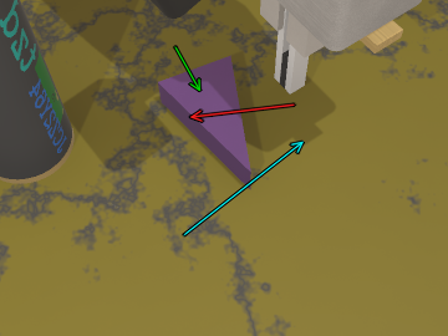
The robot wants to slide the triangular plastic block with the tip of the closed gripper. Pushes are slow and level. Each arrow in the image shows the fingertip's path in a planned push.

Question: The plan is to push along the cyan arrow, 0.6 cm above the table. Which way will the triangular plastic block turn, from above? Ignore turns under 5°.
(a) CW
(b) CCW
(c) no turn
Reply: b
